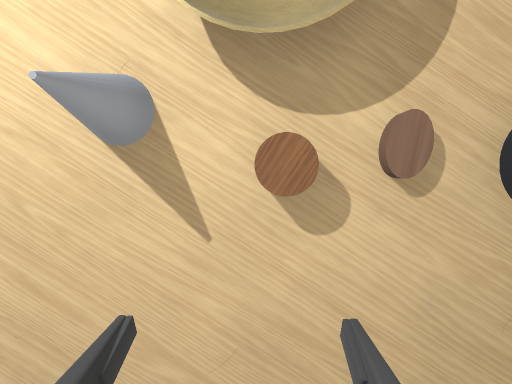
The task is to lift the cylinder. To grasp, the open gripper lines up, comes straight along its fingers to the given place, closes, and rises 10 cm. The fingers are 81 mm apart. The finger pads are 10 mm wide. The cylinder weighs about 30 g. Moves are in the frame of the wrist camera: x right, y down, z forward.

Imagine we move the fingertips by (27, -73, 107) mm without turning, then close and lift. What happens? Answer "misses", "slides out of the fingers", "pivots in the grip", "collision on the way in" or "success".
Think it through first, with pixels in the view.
Open fingertips: (229, 164) and (334, 165)
Their height above the table: 16 mm
Way in: clear.
The fingers overlap it by 17 mm from their tips.
Width at the pads: 45 mm
Once gripped, the pads press on it head-on.
Weight: about 30 g
Center of mass: (285, 164)
The pads can hold that.
Answer: success

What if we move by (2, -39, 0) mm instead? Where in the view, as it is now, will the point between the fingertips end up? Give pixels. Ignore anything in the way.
(243, 227)

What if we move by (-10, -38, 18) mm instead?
(218, 223)

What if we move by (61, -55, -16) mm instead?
(415, 183)
